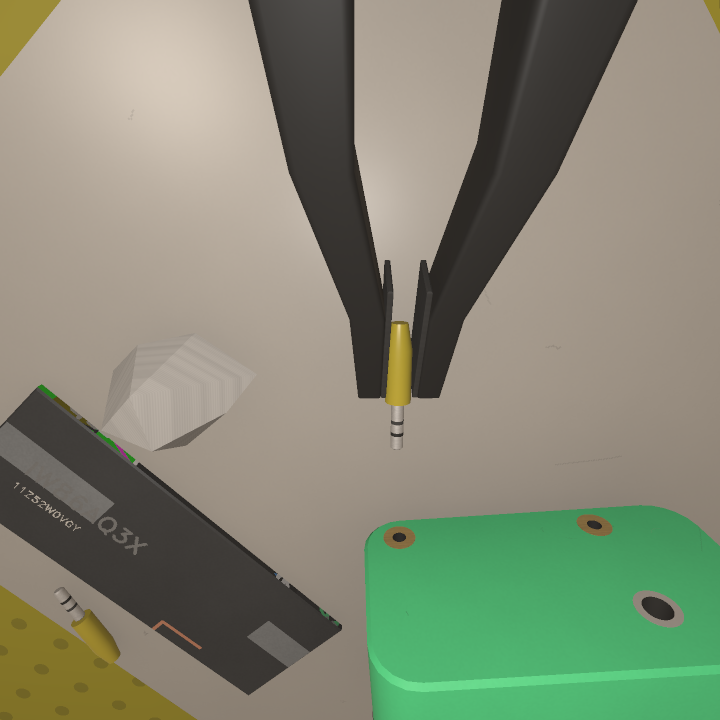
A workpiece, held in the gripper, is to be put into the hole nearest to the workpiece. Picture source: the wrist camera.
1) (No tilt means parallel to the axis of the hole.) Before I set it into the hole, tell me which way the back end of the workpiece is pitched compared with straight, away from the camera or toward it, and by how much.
Away from the camera by 3°
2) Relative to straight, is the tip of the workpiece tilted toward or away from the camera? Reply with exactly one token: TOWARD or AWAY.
TOWARD
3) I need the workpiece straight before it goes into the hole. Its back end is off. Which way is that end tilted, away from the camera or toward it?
Away from the camera.
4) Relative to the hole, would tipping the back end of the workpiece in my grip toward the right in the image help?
No
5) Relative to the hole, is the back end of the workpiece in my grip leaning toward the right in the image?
Yes
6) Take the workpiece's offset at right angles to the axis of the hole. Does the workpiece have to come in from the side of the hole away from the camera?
No
